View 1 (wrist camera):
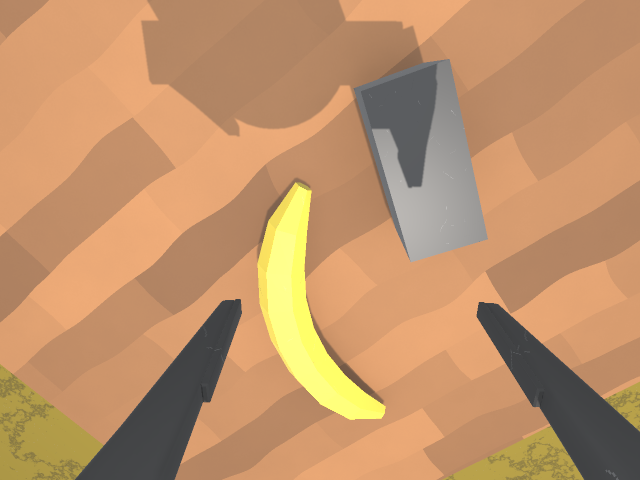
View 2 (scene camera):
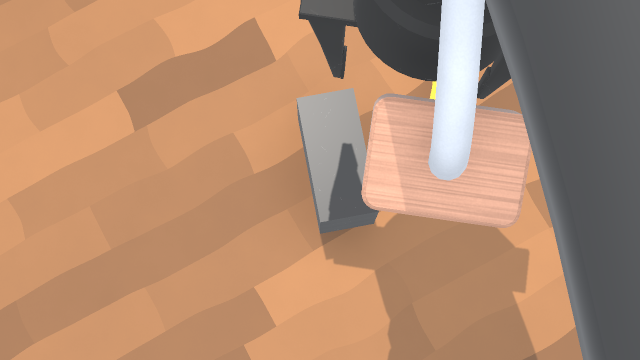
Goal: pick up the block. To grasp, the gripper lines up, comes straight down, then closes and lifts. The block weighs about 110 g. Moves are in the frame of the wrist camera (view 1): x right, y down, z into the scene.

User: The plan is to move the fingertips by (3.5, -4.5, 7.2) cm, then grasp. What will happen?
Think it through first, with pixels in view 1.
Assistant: Open fingertips: (345, 185) and (492, 186)
Their height above the table: 2.5 cm
Way in: clear.
The fingers overlap it by 2.0 cm from their tips.
Width at the pads: 3.7 cm
Once gripped, the pads press on it about 15° from head-on.
Weight: about 110 g
Center of mass: (417, 159), 1.3 cm horizontally from the middle of where it's gripped
The pads can hold that.
Answer: It's held firmly, and lifts cleanly.

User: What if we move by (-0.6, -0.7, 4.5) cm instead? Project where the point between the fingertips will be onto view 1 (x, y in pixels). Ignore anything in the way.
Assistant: (334, 271)

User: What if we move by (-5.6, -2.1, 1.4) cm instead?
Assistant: (182, 234)

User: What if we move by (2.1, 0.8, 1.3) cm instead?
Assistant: (421, 325)

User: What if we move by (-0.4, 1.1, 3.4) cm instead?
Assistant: (338, 323)
